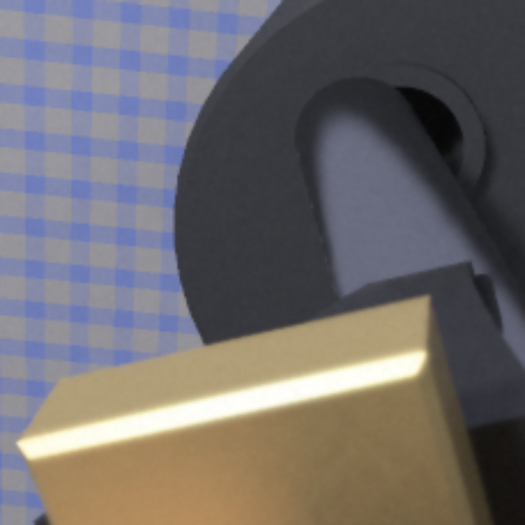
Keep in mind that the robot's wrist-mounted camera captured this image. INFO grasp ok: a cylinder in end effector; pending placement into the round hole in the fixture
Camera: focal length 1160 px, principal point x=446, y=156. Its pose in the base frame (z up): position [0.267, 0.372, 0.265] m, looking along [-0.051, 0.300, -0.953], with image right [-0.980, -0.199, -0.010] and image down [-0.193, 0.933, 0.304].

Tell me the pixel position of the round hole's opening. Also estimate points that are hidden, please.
x=400, y=148
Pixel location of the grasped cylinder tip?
x=357, y=136
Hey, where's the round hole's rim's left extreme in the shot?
x=337, y=134
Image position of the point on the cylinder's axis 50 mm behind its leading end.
x=406, y=252
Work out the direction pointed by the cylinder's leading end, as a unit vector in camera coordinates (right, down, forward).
[-0.21, -0.35, 0.91]
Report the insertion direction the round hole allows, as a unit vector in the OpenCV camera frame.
[0.01, -0.30, 0.95]
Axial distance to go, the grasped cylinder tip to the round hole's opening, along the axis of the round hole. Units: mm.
4.6 mm
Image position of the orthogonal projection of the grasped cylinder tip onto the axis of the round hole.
x=399, y=155
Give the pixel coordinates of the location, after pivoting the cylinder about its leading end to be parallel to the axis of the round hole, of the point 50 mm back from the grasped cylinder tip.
x=327, y=239
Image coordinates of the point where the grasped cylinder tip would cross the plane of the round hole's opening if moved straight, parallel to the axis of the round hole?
x=359, y=129
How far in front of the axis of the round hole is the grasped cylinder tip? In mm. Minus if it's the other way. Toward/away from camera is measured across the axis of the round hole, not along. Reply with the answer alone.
+1.8
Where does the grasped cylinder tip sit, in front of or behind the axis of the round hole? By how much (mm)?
In front, 1.8 mm
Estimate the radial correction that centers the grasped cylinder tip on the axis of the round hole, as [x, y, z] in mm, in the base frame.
[-8.1, 2.0, 0.0]
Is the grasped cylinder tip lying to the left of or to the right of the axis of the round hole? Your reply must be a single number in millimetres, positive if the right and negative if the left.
-8.2
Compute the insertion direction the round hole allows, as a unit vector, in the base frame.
[0.00, 0.00, -1.00]
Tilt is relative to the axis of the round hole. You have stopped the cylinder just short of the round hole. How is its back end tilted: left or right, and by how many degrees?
Right, 13°
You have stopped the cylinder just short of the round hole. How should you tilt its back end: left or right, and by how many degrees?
Left, 13°
